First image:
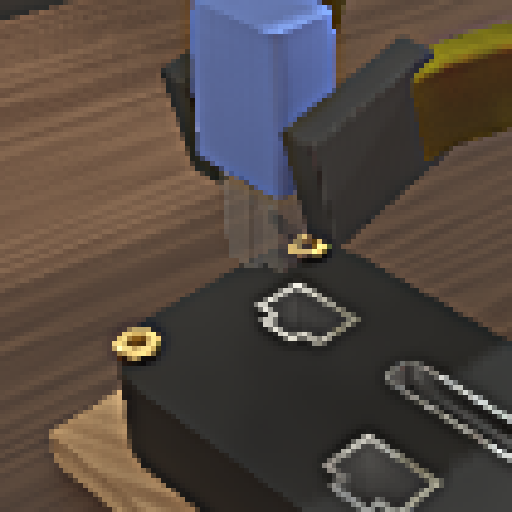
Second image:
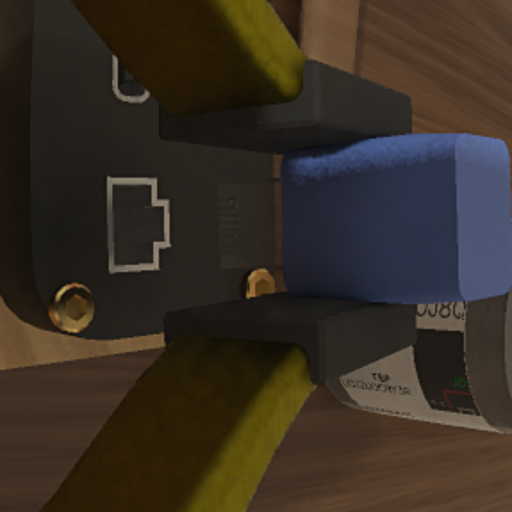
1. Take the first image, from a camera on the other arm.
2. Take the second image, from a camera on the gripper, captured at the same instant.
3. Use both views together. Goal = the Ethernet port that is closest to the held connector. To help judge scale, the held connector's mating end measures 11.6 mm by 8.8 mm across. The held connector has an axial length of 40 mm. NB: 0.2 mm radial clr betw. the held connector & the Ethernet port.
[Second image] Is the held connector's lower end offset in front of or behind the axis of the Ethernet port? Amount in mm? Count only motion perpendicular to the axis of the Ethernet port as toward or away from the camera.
Behind, 7.1 mm
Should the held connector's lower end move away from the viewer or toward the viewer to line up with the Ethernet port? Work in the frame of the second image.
Toward
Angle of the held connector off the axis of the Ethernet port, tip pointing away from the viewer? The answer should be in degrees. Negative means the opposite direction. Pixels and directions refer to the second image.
0
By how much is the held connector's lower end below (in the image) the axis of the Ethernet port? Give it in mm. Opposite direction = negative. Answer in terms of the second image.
0.7
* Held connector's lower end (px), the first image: (269, 248)
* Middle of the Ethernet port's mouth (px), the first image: (307, 312)
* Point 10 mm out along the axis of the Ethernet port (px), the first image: (306, 261)
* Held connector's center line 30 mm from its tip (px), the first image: (263, 68)
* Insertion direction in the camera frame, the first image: [-0.04, 0.84, 0.54]
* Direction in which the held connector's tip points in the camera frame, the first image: [-0.04, 0.84, 0.54]
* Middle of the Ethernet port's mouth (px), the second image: (133, 224)
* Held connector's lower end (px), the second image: (236, 225)
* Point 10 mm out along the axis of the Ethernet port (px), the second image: (171, 222)
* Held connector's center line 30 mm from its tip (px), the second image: (410, 219)
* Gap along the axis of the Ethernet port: 15.7 mm
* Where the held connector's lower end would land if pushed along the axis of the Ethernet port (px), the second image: (171, 227)
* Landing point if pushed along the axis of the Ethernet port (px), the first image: (271, 331)
